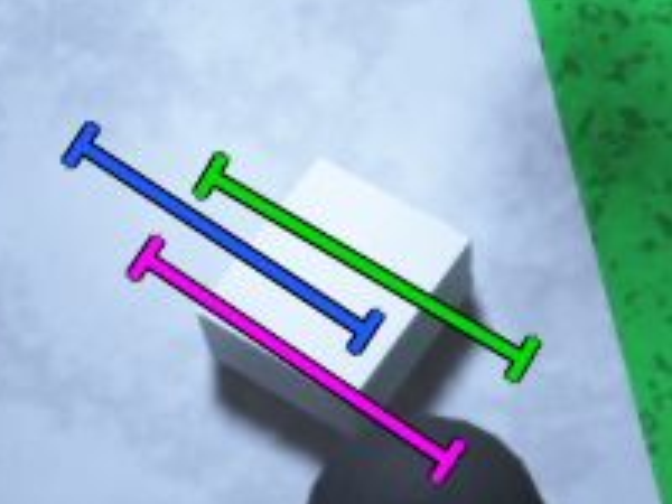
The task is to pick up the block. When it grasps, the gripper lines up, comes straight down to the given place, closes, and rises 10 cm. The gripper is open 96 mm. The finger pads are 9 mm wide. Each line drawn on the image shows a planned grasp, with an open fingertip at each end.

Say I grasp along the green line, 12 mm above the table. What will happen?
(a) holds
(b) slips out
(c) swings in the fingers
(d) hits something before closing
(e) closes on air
a
